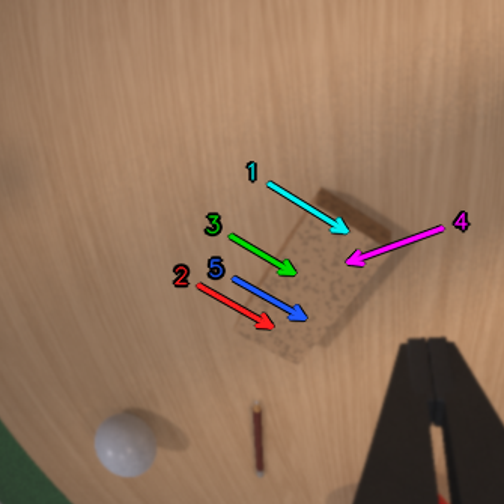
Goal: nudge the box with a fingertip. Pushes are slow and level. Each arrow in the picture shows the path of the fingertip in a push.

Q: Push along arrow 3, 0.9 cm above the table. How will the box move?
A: It slides along with almost no turn.
